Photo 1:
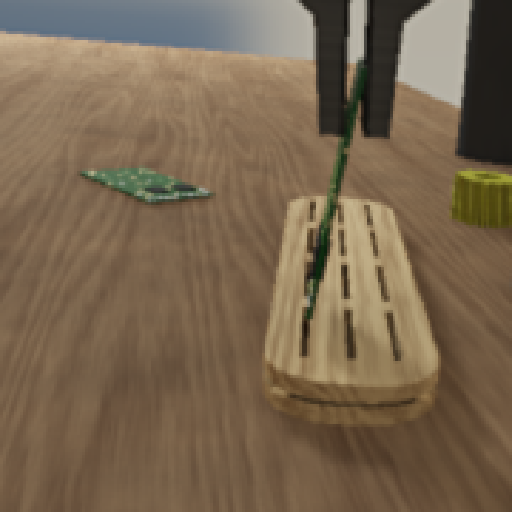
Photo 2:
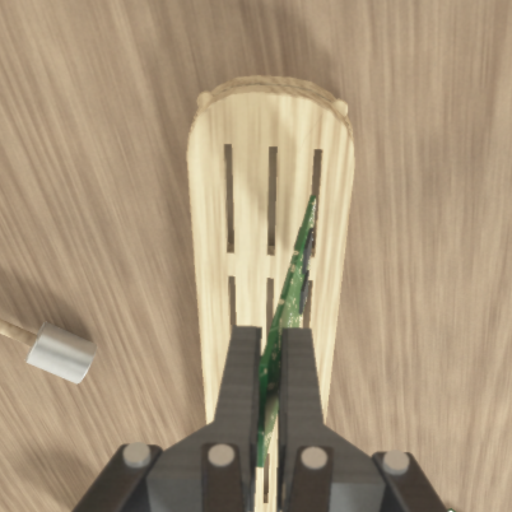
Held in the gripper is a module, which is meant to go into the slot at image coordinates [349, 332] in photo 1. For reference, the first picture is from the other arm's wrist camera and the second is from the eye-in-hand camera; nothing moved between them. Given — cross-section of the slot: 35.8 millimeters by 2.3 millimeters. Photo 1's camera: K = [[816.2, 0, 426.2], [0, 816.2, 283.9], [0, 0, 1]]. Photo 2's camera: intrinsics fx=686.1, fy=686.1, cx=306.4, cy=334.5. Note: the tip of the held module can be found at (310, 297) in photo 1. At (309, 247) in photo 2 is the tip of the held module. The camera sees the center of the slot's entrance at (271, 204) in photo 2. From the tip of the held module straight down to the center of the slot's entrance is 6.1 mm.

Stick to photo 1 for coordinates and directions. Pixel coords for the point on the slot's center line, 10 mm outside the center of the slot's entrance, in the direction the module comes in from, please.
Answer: (352, 298)

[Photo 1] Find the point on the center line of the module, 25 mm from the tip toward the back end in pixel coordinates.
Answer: (328, 213)

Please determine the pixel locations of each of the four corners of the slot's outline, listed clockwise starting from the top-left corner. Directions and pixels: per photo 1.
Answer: (344, 309), (352, 309), (356, 359), (347, 358)

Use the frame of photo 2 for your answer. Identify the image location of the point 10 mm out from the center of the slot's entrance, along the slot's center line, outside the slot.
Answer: (269, 224)

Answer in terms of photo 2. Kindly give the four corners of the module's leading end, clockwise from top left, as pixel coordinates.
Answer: (310, 194), (316, 195), (307, 294), (302, 293)

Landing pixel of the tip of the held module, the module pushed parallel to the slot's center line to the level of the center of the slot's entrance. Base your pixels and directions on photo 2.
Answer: (309, 235)

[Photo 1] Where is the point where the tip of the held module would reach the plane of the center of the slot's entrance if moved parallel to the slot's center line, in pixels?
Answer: (309, 316)

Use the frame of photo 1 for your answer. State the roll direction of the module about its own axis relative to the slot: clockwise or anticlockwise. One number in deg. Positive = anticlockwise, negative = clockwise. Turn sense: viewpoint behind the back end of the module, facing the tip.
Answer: -1

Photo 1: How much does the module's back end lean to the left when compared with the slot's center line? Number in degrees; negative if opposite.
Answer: -8

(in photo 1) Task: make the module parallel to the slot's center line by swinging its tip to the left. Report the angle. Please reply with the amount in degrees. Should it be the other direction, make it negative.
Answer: -8

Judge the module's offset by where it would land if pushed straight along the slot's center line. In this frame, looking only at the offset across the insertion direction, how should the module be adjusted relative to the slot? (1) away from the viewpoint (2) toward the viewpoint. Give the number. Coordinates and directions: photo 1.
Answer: 2

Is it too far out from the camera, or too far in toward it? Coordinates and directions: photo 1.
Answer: Too far out from the camera, 9.6 mm.
